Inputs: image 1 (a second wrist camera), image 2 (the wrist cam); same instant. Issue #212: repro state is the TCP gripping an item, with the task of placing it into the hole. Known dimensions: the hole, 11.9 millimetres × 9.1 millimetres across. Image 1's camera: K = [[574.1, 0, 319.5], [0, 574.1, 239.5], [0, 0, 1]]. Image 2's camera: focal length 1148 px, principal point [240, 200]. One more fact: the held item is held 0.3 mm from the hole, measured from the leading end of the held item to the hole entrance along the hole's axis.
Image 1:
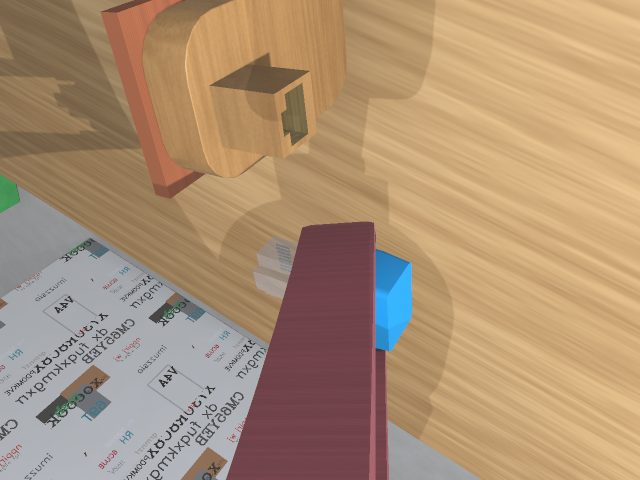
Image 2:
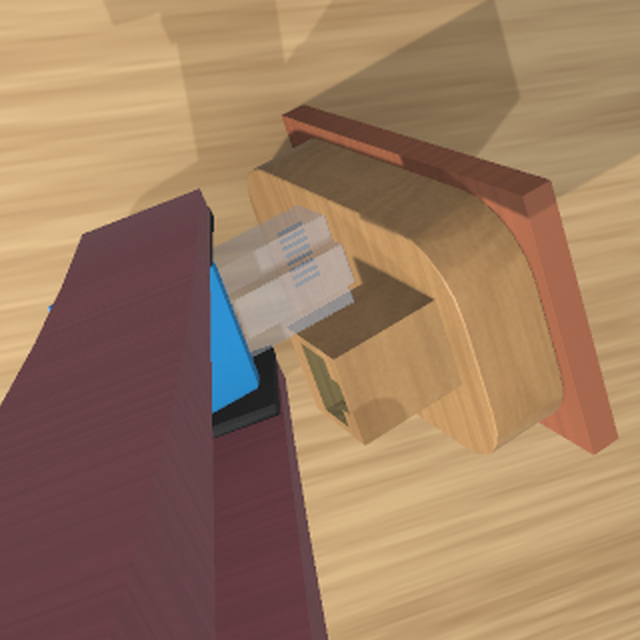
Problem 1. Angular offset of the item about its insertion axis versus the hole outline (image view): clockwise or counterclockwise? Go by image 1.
counterclockwise
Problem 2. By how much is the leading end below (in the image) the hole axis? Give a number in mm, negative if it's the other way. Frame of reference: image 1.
33
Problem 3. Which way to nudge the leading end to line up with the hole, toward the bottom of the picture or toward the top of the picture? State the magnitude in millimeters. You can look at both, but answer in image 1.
Up, 33 mm
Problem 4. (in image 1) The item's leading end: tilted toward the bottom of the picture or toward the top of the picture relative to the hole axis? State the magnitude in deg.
Up, 1 degree
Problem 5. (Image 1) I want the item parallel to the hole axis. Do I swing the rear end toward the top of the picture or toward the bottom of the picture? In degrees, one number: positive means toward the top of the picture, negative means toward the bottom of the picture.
1
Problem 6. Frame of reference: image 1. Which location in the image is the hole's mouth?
[297, 114]
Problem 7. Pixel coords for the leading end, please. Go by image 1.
[268, 264]
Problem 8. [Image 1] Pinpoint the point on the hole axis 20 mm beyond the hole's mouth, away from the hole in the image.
[380, 127]
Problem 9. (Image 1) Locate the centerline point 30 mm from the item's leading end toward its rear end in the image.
[390, 304]
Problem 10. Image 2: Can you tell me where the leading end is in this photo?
[327, 252]
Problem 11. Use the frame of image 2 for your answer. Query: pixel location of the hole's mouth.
[324, 385]
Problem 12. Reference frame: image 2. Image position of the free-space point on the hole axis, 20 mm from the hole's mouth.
[204, 457]
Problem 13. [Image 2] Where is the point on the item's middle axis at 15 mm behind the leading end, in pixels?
[218, 309]
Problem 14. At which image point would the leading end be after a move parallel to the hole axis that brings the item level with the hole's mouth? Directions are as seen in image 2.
[329, 251]
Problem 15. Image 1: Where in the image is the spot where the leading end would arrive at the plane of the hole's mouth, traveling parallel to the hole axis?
[267, 264]
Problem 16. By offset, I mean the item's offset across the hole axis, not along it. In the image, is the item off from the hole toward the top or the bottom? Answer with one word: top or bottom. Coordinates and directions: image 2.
top
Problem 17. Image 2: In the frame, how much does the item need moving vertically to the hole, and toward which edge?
15 mm, toward the bottom edge
